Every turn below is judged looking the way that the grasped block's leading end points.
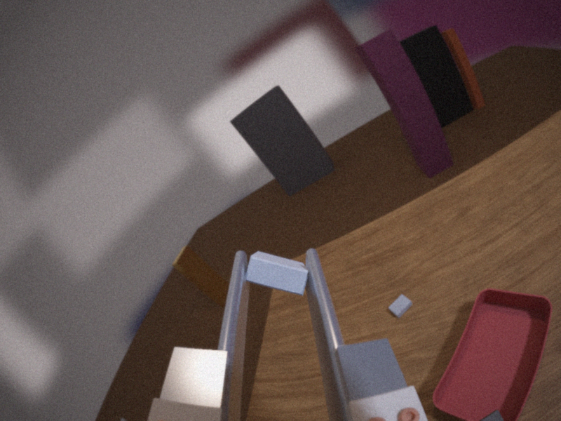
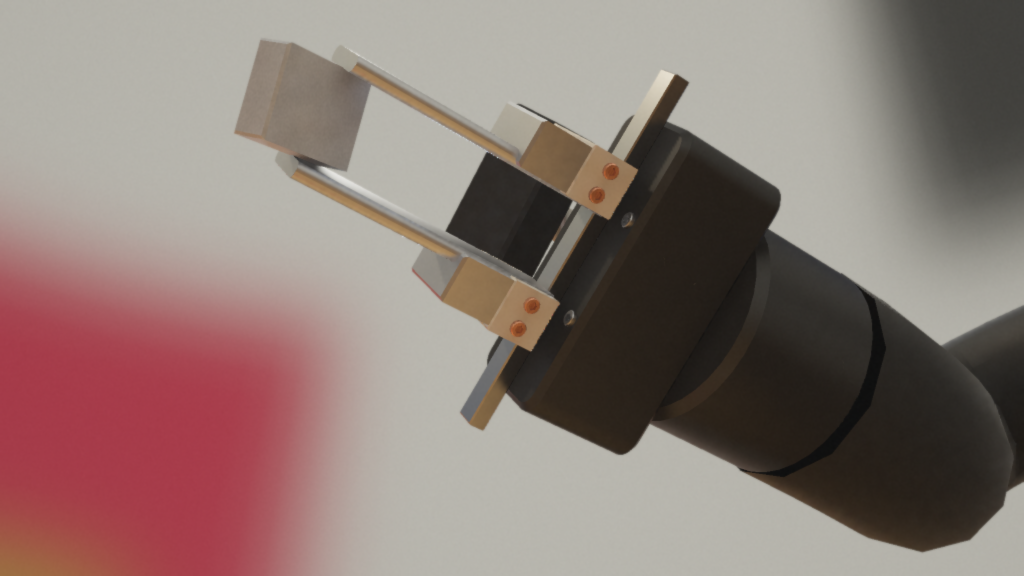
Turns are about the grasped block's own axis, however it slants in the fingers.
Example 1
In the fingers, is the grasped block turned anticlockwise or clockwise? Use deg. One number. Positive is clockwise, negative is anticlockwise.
17

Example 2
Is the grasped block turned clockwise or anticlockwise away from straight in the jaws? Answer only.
Clockwise

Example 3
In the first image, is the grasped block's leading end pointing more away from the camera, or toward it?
Away
